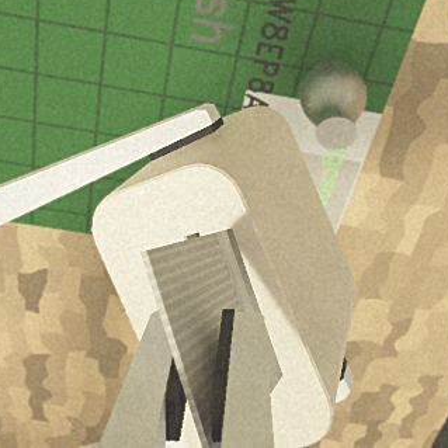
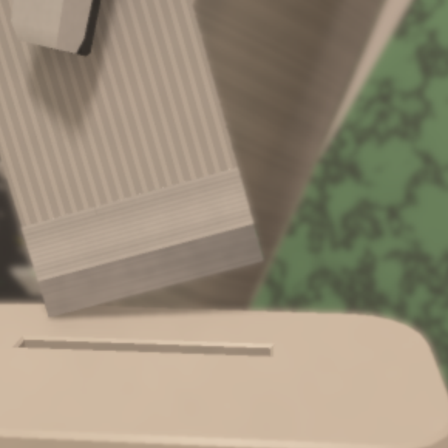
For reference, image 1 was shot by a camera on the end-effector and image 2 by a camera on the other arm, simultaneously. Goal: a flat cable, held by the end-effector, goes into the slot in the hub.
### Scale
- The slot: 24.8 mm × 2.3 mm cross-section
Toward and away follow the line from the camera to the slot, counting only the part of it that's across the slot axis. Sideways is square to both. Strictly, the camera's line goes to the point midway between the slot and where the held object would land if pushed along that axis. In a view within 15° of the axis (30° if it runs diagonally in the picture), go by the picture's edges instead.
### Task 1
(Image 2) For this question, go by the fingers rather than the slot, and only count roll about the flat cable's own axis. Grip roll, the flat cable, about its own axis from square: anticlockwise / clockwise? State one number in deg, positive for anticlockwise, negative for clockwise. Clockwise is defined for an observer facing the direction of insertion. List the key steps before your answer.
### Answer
Across its tip, its midline runs from (50, 316) to (263, 260)
Square in the fingers, that would run from (70, 304) to (253, 270)
So it's rolled about 22° anticlockwise
Answer: 22

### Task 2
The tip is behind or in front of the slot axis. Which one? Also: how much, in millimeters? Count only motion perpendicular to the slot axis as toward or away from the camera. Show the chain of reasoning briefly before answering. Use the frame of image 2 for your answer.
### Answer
Image 2: tip at (155, 288), slot at (144, 345)
Image 1: tip at (253, 301), slot at (221, 302)
Let g be the gap along the axis, d the offset away from image 2's camera, and s the offset to the right in image 2
s ≈ 1.3 mm
In image 2 it looks 5.9 mm out along the axis: 0.91 g + 0.4 d = 5.9
In image 1 it looks -2.7 mm out along the axis: 0.52 g - 0.75 d + 0.4 s = -2.7
Solving: g = 3.5 mm, d = 6.7 mm
Answer: 6.7 mm behind

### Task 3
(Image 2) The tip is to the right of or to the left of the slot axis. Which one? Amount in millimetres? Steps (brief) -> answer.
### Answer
Tip at (155, 288), slot at (144, 345)
Gap along the axis ≈ 3.5 mm
Pushed straight in, it lands at (156, 319)
Its miss has a component of 12.9 px to the right
Scale that way ≈ 9.85 px/mm
Offset = 12.9 / 9.85 = 1.3 mm
Answer: 1.3 mm right

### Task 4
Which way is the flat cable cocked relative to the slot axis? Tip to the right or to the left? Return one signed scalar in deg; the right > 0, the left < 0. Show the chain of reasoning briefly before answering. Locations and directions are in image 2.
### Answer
Tip at (155, 288)
20 mm back along its center line: (100, 103)
If it were straight, that would be at (150, 97)
The difference has a component of 50.9 px to the left
At about 10.03 px/mm, that's 50.9 / 10.03 = 5.1 mm
Its back end leans asin(5.1 / 20) = 15° that way, so its tip points to the right
Answer: 15

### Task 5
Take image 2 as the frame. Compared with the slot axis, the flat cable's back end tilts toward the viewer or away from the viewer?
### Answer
Away

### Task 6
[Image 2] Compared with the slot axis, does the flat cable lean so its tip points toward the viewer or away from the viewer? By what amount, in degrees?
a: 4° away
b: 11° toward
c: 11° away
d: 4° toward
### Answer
b

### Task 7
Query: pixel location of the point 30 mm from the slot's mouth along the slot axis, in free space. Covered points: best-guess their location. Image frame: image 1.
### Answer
(157, 416)

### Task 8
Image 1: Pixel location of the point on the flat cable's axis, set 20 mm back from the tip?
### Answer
(221, 325)

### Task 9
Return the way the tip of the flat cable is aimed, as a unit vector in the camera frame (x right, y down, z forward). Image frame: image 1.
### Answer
[0.18, 0.15, 0.97]

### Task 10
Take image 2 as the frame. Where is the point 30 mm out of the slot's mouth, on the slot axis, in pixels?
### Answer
(134, 31)

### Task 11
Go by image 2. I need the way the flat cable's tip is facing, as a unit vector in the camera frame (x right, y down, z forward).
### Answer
[0.27, 0.96, 0.10]

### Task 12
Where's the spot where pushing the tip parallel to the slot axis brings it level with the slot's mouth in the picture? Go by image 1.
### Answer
(258, 291)

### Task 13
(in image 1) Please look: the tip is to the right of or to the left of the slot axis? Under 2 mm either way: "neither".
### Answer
Right
